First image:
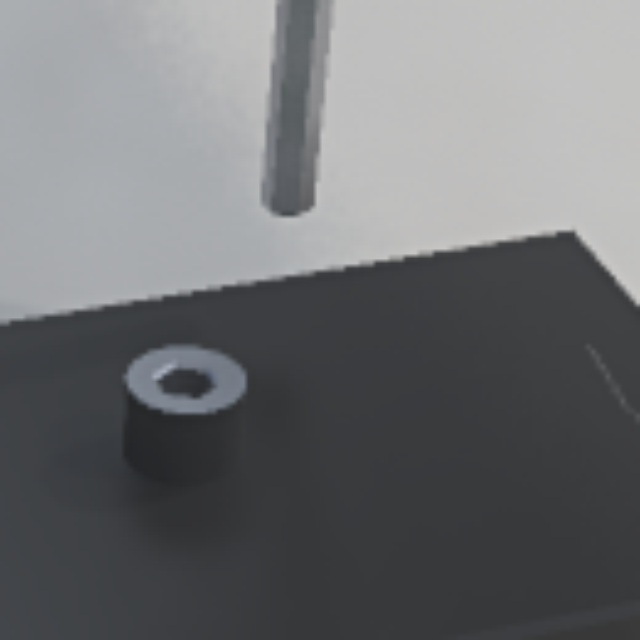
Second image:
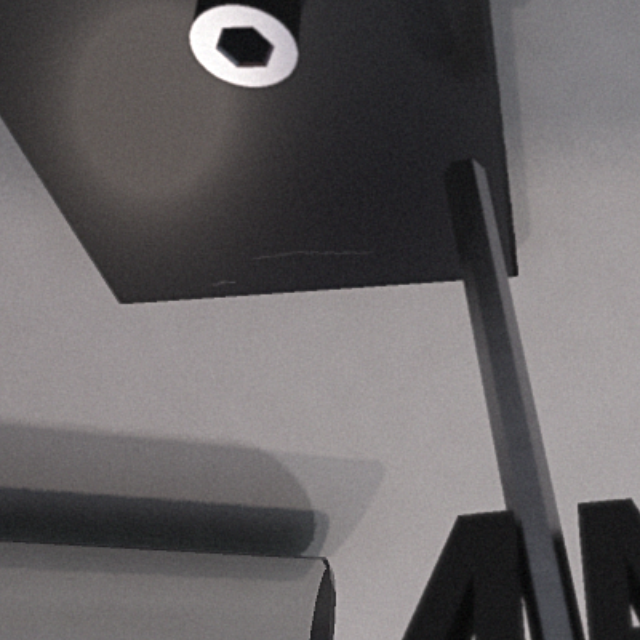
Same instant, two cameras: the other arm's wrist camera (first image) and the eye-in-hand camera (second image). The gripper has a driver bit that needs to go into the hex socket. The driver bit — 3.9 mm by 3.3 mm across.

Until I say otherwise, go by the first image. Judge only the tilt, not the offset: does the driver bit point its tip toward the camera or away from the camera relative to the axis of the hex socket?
Toward
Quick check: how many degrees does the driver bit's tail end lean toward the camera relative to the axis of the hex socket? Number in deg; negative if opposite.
-8
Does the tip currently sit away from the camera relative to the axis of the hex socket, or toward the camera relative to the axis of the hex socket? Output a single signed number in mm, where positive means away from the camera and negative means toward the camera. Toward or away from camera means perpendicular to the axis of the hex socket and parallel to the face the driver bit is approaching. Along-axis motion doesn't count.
20.2
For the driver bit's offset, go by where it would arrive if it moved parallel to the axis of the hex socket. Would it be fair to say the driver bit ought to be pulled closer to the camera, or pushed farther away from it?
pulled
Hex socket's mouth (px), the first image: (186, 379)
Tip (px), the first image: (286, 208)
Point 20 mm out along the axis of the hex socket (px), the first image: (203, 95)
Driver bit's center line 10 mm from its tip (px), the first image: (299, 66)
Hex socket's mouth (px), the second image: (244, 47)
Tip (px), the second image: (463, 170)
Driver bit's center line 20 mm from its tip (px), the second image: (499, 347)
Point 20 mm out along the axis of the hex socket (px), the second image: (219, 231)
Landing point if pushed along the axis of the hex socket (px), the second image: (463, 156)
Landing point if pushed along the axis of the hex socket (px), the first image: (284, 231)
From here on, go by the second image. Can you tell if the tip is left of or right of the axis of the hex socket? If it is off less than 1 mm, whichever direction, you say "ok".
Right
